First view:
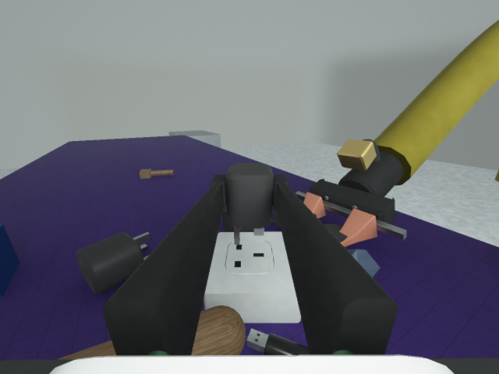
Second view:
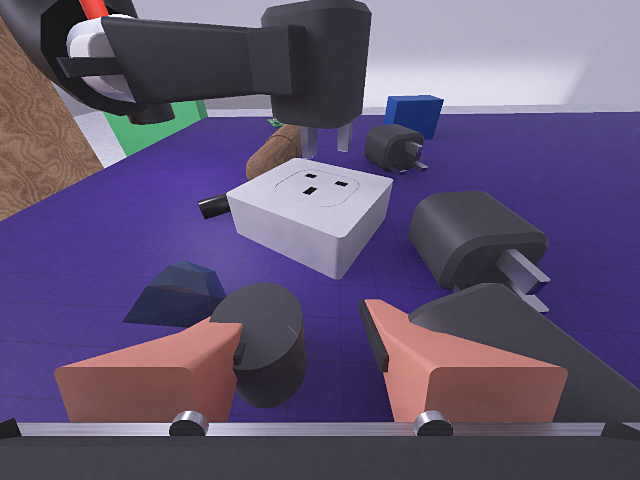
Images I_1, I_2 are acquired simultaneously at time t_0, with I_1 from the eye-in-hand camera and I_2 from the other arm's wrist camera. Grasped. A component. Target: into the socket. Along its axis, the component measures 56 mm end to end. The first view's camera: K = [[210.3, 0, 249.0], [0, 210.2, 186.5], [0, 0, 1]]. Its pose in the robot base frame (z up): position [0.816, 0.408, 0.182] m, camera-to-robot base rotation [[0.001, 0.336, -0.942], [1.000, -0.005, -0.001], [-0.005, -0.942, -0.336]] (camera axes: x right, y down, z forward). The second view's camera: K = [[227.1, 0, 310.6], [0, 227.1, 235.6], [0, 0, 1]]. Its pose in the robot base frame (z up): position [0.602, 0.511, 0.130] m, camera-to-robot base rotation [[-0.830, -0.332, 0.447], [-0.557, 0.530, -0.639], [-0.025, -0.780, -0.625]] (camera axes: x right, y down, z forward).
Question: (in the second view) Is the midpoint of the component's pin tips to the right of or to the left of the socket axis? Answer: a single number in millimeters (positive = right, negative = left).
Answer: 0
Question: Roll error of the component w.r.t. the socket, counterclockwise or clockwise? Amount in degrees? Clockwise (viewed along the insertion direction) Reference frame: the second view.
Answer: 0°
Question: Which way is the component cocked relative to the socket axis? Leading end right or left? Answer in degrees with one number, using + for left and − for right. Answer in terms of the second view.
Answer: 0
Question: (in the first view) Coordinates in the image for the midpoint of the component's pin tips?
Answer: (249, 234)
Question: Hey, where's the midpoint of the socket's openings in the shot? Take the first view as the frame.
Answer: (249, 254)
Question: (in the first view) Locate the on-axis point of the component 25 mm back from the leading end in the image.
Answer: (249, 206)
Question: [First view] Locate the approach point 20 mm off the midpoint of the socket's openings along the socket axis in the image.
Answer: (249, 234)
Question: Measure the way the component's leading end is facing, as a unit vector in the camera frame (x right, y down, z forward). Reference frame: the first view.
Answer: [0.00, 0.94, 0.34]
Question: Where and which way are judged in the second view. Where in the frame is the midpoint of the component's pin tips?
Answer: (317, 152)
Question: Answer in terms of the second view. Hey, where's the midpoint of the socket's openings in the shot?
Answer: (317, 185)
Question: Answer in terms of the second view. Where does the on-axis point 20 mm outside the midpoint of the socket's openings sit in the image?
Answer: (316, 151)
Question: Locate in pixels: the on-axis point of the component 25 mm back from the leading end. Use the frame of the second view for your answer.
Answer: (316, 98)
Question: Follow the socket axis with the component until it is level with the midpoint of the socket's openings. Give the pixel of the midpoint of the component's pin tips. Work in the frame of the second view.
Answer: (317, 185)
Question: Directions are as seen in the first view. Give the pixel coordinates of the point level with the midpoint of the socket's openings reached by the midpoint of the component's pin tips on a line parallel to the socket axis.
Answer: (249, 254)
